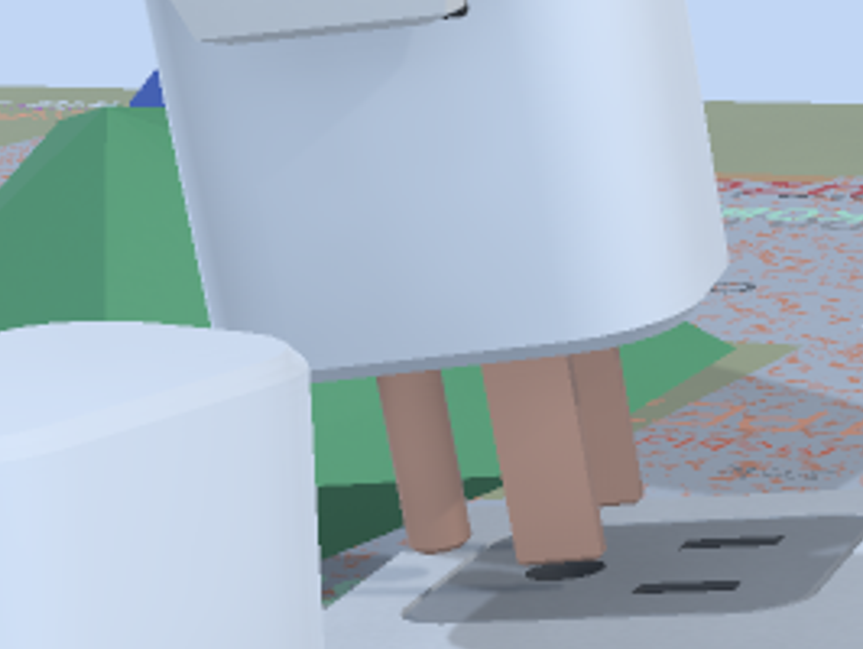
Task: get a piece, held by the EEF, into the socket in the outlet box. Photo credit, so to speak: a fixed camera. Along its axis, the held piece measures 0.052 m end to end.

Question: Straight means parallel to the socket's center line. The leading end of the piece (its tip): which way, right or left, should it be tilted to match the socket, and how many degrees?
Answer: Left, 3.4°
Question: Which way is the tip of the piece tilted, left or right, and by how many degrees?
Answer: Right, 3.4 degrees
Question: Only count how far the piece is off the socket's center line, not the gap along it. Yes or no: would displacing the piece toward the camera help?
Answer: Yes
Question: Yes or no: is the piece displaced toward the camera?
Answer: No
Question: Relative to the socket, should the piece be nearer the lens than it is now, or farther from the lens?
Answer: Nearer
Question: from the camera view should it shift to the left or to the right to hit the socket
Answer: to the right
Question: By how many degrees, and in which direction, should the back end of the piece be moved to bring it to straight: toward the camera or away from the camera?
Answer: 3.8°, away from the camera
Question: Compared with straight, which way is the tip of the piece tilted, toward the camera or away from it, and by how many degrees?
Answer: Away from the camera, 3.8°
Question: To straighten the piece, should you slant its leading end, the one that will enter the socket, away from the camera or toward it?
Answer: toward
